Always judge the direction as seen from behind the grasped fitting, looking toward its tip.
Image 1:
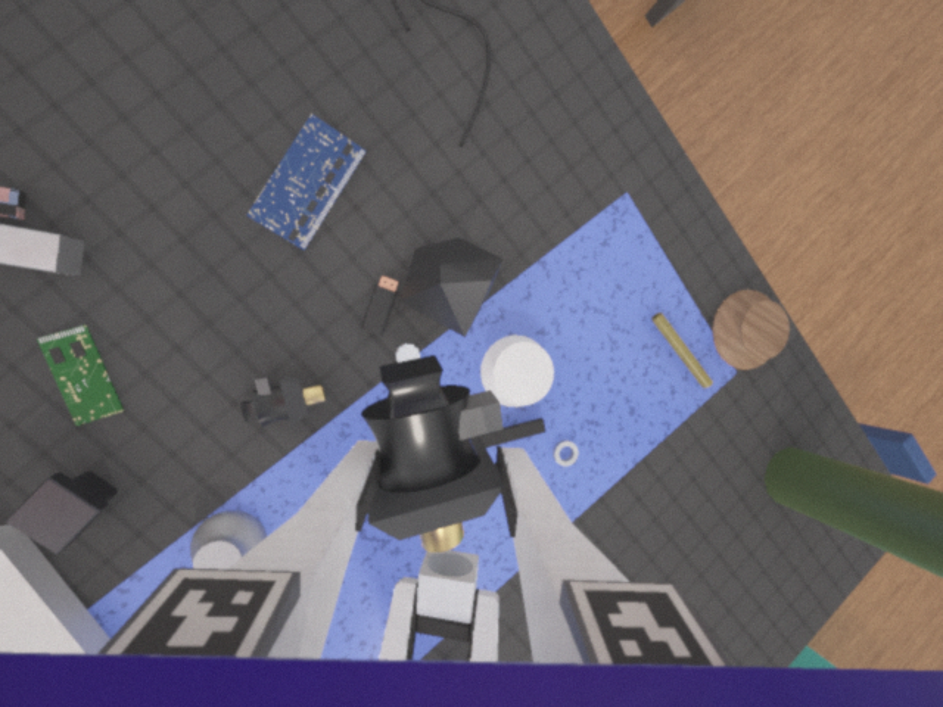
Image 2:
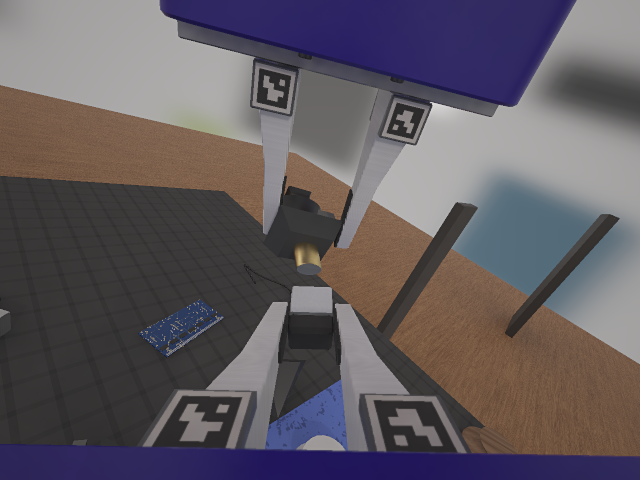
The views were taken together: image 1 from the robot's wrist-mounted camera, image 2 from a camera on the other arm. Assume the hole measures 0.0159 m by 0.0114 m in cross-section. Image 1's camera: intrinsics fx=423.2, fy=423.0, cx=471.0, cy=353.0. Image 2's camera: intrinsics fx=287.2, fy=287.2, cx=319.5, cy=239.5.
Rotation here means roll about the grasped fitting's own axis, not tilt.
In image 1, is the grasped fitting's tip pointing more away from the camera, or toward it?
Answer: Away

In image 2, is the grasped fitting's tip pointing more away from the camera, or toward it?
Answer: Toward

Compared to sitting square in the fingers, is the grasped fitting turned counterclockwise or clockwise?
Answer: Counterclockwise
